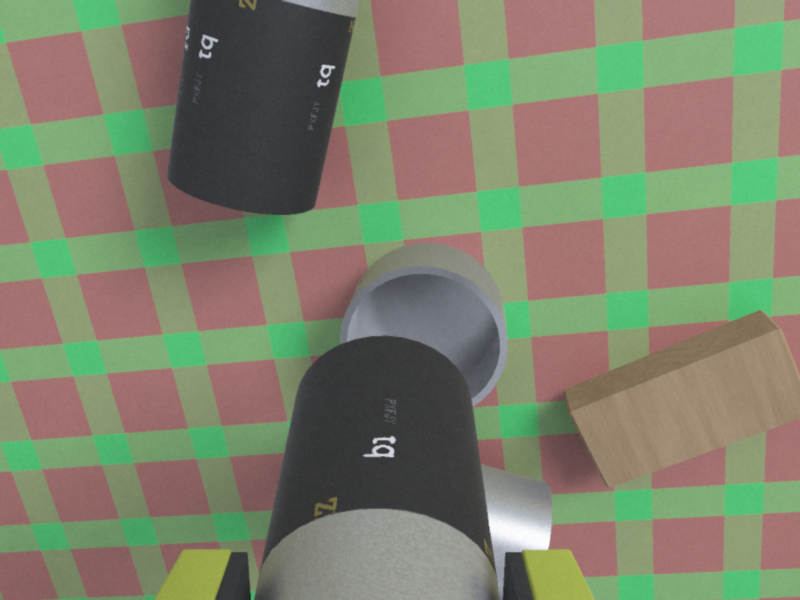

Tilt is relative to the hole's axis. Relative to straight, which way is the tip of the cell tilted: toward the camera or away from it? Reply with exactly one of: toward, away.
toward

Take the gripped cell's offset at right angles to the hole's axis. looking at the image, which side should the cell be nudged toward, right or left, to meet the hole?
right

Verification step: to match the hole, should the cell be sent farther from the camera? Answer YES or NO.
YES

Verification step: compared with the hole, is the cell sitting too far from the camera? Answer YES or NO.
NO

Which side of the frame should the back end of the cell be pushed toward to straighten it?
Left

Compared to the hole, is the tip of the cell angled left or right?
Left.
